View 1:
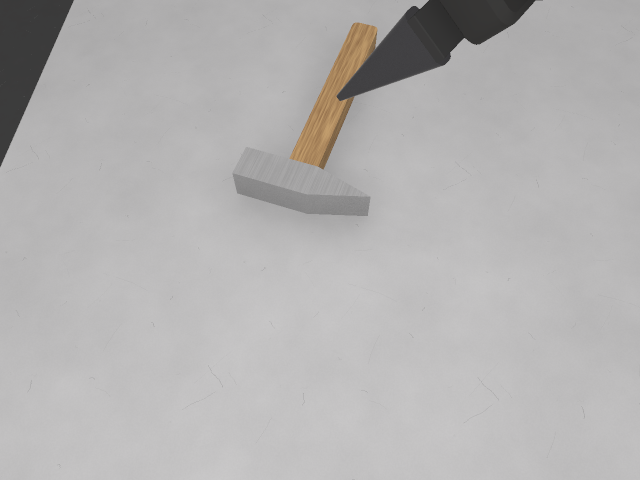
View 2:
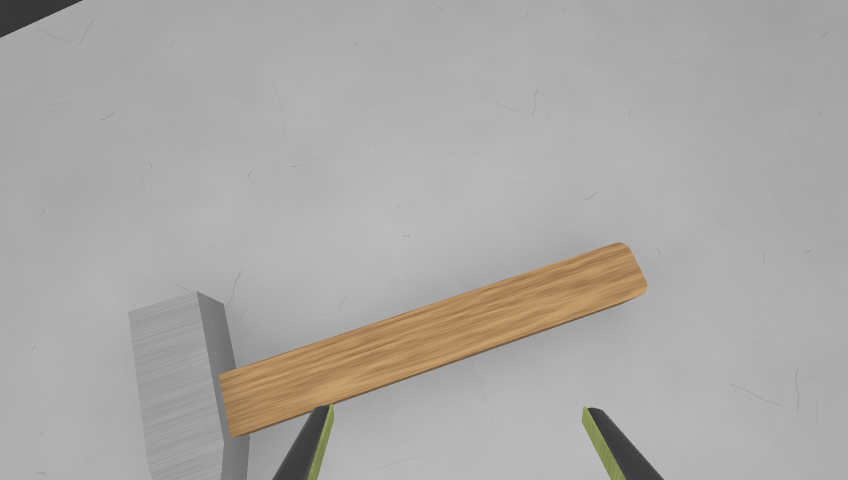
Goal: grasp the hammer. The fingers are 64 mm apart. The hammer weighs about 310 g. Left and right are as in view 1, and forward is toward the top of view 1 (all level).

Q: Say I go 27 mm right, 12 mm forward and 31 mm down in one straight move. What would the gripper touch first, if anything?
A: Nothing
